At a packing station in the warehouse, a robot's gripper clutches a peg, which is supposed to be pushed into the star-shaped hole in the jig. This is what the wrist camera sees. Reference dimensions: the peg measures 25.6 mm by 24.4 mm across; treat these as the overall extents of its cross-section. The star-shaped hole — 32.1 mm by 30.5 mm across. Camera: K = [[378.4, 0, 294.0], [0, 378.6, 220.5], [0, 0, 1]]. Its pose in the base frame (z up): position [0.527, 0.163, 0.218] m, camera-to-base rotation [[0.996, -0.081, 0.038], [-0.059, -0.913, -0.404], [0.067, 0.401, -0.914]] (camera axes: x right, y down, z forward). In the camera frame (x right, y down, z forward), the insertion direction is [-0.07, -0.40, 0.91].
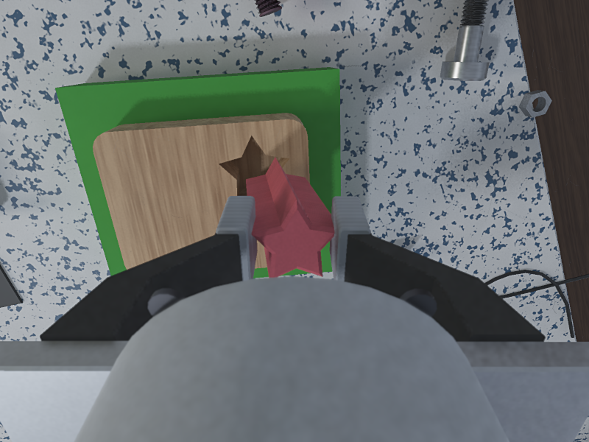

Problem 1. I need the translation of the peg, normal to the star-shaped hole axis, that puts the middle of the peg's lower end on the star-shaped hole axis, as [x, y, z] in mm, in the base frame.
[-8.7, 4.3, 0.0]
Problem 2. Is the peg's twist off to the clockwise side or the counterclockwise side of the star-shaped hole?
clockwise
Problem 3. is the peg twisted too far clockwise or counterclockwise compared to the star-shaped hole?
clockwise
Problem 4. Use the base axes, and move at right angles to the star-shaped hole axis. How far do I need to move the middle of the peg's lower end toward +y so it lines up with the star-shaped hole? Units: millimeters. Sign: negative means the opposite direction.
+4.3
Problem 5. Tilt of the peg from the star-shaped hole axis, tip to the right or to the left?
Left
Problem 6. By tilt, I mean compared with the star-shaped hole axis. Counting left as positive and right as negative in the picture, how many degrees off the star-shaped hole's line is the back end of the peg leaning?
-4°
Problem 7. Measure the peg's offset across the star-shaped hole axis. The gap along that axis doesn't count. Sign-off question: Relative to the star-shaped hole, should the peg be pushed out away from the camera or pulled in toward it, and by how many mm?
In toward the camera, 3.5 mm
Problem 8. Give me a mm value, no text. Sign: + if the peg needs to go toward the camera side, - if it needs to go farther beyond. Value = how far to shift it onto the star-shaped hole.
3.5
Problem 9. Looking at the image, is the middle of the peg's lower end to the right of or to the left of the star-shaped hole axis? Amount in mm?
9.1 mm right
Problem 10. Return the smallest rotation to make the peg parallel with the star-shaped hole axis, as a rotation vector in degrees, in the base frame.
[3, -4, 0]
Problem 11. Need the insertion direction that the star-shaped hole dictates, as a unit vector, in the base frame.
[0.00, 0.00, -1.00]
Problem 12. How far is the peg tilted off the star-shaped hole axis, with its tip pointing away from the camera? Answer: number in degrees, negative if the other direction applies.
+3
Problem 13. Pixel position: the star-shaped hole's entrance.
x=255, y=172
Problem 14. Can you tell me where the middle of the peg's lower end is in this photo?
x=275, y=186
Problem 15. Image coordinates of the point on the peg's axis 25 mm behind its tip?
x=281, y=204
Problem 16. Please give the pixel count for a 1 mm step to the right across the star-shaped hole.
2.2
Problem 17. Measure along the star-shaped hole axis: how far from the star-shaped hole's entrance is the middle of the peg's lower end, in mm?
10.0 mm
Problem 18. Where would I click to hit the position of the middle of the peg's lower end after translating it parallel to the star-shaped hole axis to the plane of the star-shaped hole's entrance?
x=275, y=180
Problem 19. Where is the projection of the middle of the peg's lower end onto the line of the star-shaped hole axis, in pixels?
x=254, y=178
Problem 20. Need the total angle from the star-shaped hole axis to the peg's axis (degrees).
5
